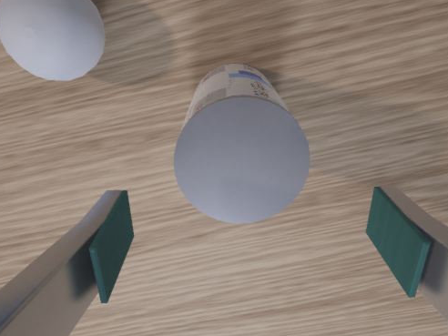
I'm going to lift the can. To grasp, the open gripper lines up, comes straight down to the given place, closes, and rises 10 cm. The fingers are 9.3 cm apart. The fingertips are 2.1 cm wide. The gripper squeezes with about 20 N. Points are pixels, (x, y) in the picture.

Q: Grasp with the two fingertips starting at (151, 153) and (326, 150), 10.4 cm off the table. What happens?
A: It's held firmly, and lifts cleanly.
